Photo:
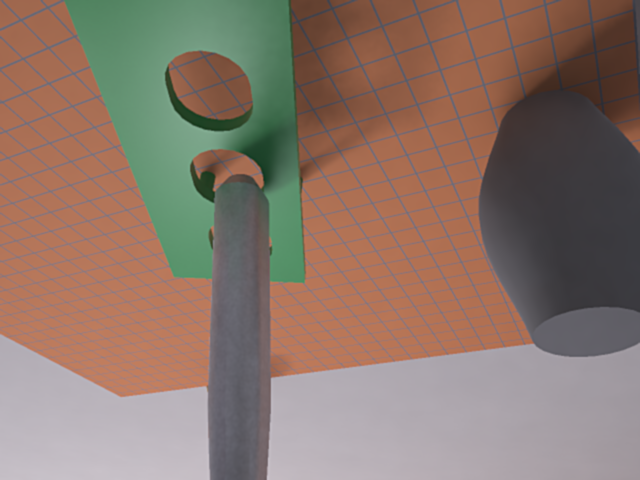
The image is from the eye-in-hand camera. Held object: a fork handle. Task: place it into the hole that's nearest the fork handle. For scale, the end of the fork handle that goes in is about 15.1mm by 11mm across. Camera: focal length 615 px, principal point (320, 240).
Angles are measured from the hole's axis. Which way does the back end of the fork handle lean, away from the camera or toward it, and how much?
Away from the camera, 7 degrees.

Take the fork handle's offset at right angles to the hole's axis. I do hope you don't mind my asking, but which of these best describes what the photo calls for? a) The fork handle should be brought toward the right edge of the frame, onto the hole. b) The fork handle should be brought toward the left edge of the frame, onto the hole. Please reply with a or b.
b

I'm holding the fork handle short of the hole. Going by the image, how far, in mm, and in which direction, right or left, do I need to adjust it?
4 mm, left

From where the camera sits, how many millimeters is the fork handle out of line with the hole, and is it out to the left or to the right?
4 mm, to the right

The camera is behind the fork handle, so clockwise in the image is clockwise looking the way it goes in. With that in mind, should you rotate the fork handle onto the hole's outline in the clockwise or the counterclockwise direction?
Rotate it in the clockwise direction.

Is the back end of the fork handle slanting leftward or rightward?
It slants rightward.

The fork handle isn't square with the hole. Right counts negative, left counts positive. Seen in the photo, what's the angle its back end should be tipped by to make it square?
8°

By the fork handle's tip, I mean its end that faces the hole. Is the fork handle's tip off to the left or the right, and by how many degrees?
The left, 8°
